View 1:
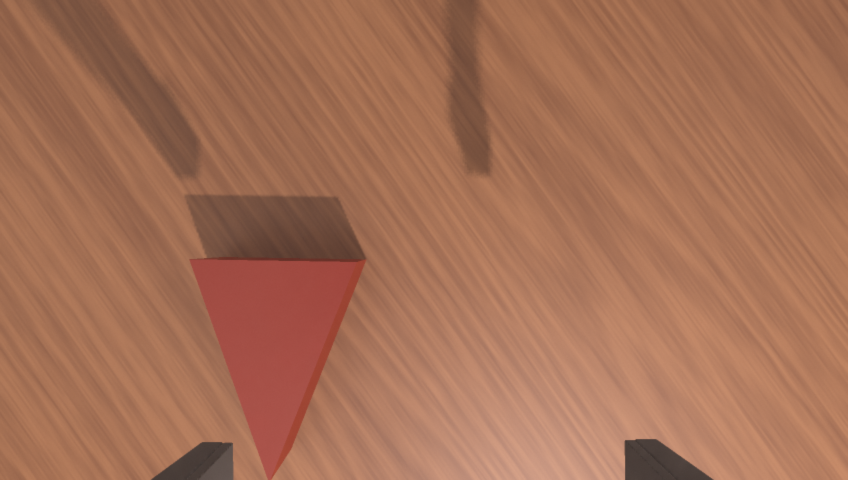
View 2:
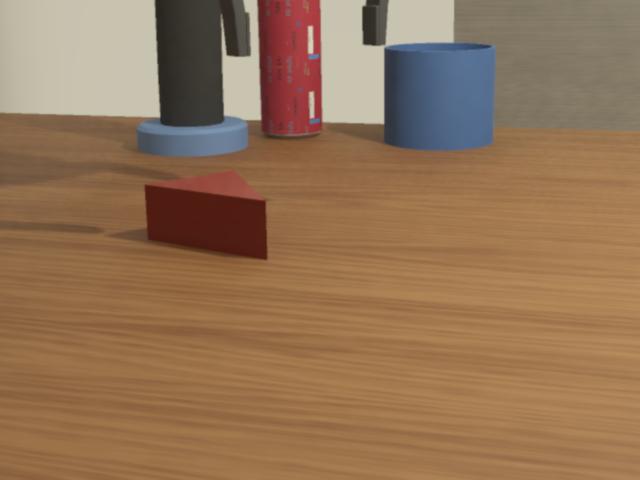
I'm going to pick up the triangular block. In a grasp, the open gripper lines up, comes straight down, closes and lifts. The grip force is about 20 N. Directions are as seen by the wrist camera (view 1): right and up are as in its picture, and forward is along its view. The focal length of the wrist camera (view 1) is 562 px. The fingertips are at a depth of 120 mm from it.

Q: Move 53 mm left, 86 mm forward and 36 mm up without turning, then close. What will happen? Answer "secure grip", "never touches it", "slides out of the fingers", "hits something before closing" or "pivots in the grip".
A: secure grip

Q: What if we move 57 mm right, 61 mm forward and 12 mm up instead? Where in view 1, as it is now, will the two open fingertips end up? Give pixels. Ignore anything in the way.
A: [473, 355] and [731, 353]

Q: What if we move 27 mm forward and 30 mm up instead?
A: [268, 312] and [587, 310]

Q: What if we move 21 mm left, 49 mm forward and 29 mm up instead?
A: [219, 305] and [496, 303]

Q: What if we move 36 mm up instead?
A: [234, 302] and [624, 299]

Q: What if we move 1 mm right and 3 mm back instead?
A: [234, 475] and [634, 472]
